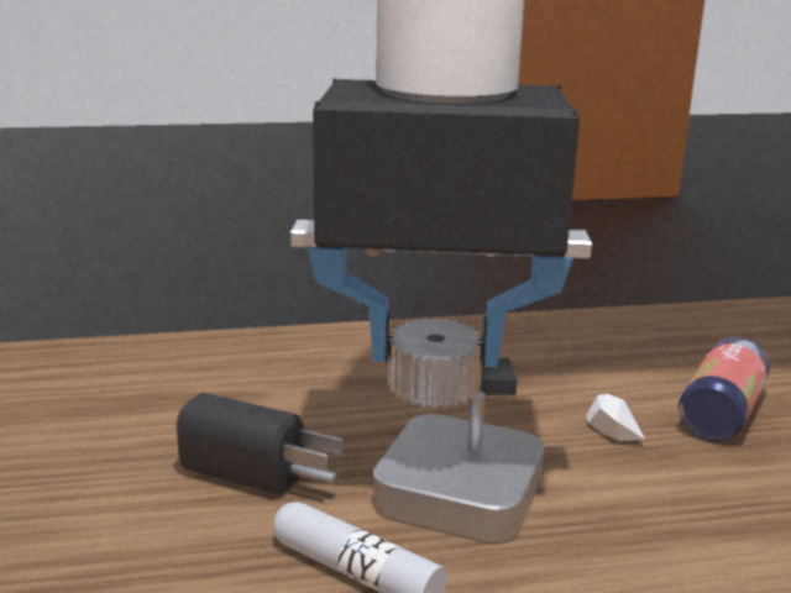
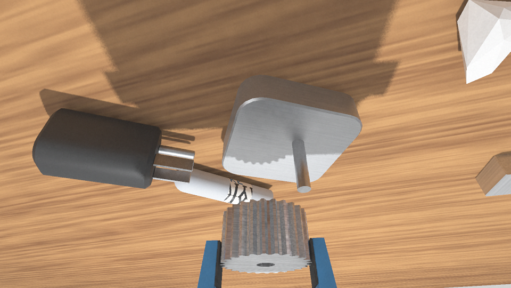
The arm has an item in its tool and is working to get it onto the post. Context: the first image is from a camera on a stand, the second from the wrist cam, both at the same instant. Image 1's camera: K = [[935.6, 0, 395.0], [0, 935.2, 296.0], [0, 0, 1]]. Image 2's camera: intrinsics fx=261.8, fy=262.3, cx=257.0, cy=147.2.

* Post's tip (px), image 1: (477, 394)
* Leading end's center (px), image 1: (434, 383)
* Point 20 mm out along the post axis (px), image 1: (480, 348)
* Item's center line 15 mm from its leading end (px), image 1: (435, 349)
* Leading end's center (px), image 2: (264, 215)
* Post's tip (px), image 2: (304, 189)
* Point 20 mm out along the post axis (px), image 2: (310, 237)
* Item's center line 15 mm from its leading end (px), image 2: (265, 252)
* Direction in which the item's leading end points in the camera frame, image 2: [-0.01, -0.82, 0.58]
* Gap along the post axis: 8 mm
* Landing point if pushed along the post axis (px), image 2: (263, 199)
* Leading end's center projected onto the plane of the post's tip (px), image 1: (433, 402)

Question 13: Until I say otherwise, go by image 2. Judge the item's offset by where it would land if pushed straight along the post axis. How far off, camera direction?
6 mm too far from the camera.

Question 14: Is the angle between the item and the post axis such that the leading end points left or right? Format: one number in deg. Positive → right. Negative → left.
0
